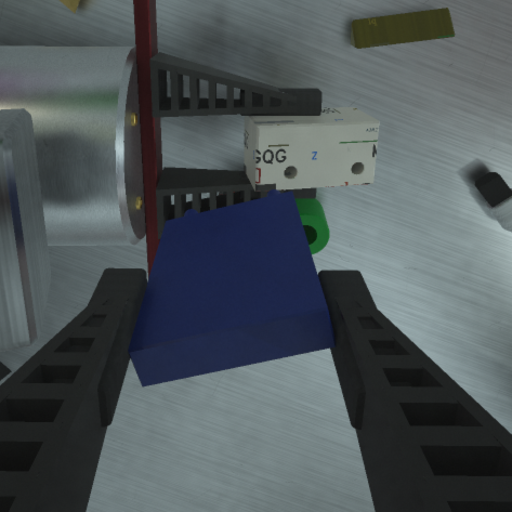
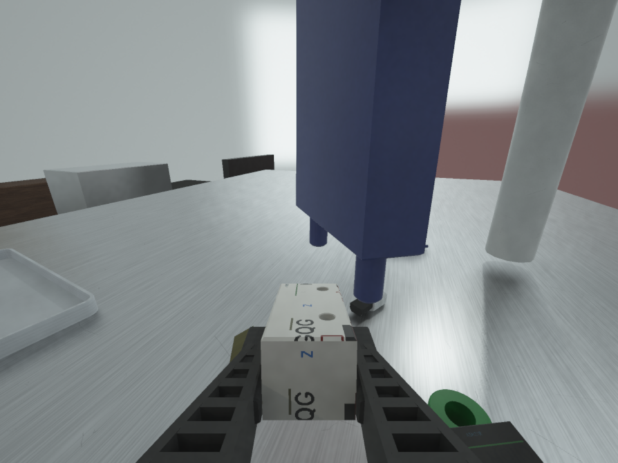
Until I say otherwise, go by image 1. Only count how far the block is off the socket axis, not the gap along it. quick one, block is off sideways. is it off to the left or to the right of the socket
to the left

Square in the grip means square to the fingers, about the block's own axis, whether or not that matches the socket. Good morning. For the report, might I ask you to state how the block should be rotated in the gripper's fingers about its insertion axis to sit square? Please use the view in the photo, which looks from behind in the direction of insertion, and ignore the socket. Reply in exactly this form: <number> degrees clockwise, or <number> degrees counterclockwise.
15 degrees clockwise

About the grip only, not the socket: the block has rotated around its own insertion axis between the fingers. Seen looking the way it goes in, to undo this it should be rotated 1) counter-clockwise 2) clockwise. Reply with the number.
2

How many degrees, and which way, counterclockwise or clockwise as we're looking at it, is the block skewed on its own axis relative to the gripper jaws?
15 degrees counterclockwise

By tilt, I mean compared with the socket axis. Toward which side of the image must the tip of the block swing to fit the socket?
Left

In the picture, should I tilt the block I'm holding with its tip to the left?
Yes

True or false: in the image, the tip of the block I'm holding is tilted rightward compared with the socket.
True

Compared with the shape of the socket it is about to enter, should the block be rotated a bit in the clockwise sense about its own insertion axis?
Yes

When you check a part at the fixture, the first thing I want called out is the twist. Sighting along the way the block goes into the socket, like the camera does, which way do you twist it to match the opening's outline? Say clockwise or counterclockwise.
clockwise
